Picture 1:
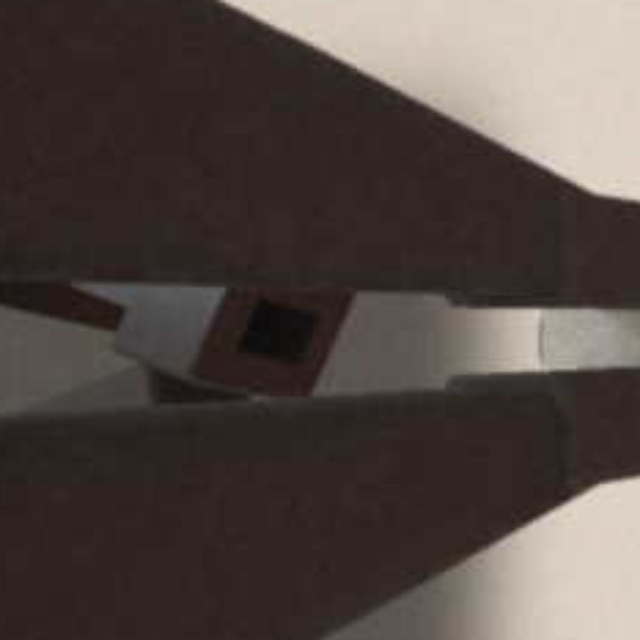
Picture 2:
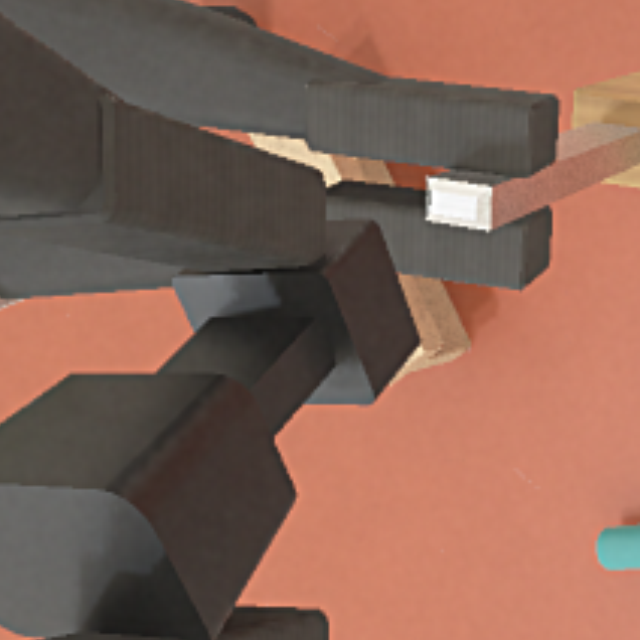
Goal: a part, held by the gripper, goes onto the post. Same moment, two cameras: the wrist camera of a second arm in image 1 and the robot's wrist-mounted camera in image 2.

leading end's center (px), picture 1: [279, 332]
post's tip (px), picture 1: [555, 339]
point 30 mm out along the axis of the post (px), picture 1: [262, 344]
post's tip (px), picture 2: [453, 205]
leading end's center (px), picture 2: [326, 284]
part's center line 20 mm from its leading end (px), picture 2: [198, 421]
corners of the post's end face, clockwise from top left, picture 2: [431, 191], [476, 198], [475, 220], [430, 212]
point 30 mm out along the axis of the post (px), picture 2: [300, 264]
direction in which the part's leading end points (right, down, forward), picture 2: [0.36, -0.60, 0.72]
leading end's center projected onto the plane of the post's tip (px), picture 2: [480, 219]
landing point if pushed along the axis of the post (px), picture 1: [576, 327]
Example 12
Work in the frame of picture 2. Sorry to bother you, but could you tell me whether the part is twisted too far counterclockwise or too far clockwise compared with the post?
Counterclockwise
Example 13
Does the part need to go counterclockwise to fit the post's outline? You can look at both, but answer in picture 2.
No
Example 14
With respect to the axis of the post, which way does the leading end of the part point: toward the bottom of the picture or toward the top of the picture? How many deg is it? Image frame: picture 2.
17° up
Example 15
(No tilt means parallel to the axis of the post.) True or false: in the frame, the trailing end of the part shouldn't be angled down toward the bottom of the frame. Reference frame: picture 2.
True
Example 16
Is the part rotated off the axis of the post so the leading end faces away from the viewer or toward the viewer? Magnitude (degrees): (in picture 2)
8° toward
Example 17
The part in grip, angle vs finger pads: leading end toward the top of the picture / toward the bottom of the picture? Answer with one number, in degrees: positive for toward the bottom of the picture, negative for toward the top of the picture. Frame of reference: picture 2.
-37
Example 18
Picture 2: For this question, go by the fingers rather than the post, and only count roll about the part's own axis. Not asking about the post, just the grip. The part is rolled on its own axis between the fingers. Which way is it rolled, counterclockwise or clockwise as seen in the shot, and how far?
Clockwise, 2°
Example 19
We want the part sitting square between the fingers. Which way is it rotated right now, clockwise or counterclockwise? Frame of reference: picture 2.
Right now it's rotated clockwise, by 2°.
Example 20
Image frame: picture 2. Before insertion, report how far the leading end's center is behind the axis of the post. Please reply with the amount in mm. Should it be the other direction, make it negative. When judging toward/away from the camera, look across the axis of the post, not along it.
-2
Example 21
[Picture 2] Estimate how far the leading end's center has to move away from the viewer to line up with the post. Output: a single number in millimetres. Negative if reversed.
2
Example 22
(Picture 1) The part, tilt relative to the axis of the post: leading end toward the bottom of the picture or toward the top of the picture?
down
